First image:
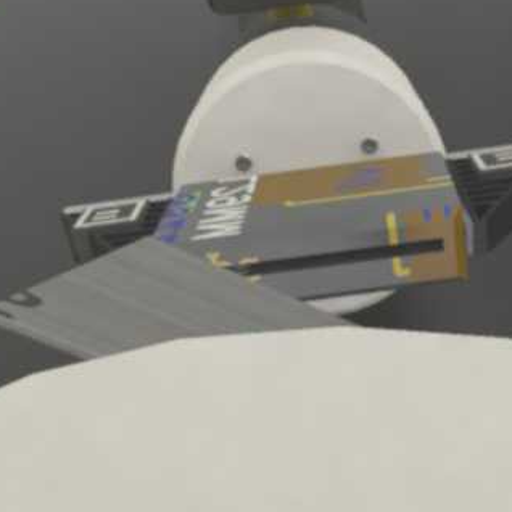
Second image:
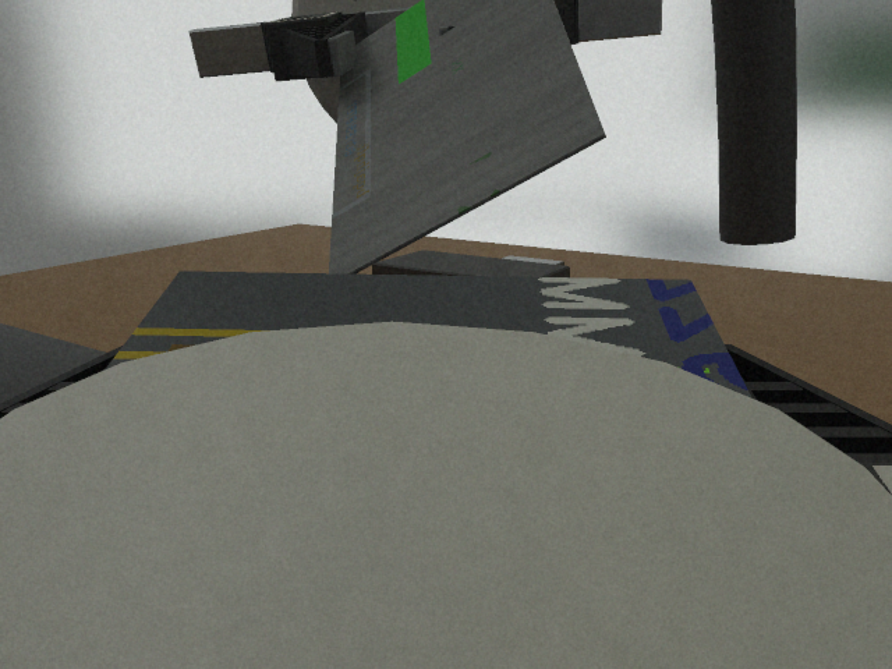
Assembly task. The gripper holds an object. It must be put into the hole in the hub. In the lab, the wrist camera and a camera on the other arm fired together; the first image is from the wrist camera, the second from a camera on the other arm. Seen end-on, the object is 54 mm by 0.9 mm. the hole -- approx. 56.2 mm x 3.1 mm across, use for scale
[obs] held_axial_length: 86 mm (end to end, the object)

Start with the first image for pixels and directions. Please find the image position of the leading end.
(288, 297)
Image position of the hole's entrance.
(313, 261)
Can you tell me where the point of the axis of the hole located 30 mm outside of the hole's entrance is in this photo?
(308, 323)
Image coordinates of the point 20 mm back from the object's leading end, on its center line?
(288, 315)
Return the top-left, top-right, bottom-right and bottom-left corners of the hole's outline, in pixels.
(180, 271), (443, 237), (444, 251), (184, 285)
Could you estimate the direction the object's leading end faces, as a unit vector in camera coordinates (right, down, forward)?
[-0.12, -0.16, 0.98]
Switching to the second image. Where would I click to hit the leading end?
(457, 217)
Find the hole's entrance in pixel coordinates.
(428, 316)
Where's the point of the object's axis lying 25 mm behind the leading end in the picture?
(446, 134)
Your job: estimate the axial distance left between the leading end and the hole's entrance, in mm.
26.1
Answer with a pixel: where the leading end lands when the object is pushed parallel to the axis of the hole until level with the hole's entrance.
(451, 292)
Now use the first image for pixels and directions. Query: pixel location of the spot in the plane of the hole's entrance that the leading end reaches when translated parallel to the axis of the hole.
(295, 246)
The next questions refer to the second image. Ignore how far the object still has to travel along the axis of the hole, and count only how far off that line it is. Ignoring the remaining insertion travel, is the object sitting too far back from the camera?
No.
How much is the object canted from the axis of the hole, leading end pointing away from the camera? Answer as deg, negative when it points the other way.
15
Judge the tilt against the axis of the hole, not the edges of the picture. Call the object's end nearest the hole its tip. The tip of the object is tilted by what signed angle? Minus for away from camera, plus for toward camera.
-15°
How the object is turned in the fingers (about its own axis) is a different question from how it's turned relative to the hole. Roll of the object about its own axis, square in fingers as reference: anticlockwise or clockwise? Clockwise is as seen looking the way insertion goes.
Clockwise
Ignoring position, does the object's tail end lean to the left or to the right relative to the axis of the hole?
Left
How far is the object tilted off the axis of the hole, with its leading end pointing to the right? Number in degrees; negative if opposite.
7
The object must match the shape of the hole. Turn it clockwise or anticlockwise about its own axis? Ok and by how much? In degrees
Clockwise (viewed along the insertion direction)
33 degrees anticlockwise
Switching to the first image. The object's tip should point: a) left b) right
b
